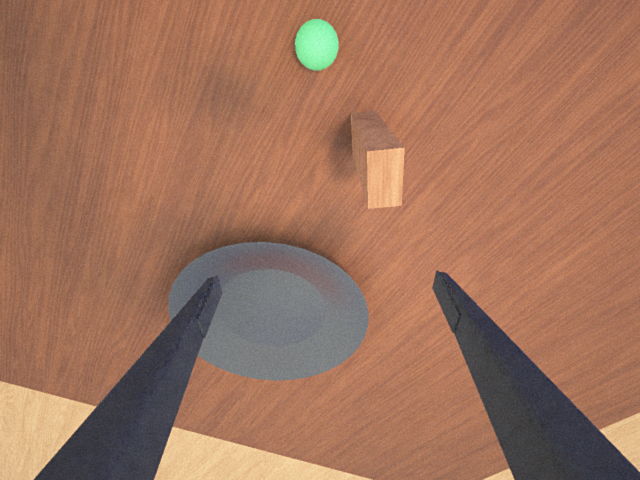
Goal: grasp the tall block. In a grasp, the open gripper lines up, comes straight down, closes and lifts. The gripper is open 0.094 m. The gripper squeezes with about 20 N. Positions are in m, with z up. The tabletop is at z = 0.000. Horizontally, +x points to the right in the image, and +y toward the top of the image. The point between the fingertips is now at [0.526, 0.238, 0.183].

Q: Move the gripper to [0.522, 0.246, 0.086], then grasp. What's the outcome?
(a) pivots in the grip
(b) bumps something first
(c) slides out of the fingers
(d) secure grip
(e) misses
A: b

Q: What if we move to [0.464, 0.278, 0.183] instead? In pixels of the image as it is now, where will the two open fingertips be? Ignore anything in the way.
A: [35, 203] and [288, 196]

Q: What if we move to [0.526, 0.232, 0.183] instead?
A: [222, 293] and [431, 289]

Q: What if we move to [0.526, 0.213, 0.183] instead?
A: [229, 322] and [423, 318]

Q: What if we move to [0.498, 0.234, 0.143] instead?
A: [192, 242] and [359, 237]
